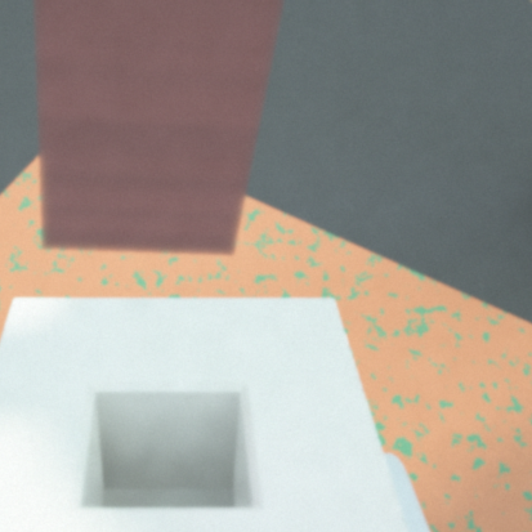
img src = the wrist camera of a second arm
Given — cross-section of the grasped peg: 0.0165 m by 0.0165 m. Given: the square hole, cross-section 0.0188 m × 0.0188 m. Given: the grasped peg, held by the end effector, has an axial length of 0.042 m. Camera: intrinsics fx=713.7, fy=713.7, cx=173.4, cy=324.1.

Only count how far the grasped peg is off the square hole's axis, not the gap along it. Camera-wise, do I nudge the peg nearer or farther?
nearer

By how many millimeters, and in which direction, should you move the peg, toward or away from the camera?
1.8 mm toward the camera

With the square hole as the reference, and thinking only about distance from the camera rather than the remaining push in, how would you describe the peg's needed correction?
Closer to the camera

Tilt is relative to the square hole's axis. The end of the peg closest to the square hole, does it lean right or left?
It leans left.

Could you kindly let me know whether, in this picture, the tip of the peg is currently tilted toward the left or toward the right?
The tip is tilted toward the left.

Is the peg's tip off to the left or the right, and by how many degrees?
The left, 5°

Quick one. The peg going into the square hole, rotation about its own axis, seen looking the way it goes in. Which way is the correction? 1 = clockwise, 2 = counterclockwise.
1

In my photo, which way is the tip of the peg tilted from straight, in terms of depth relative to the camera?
Away from the camera

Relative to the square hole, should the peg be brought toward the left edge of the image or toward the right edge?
It should be brought toward the right edge.

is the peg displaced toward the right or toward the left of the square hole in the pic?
toward the left
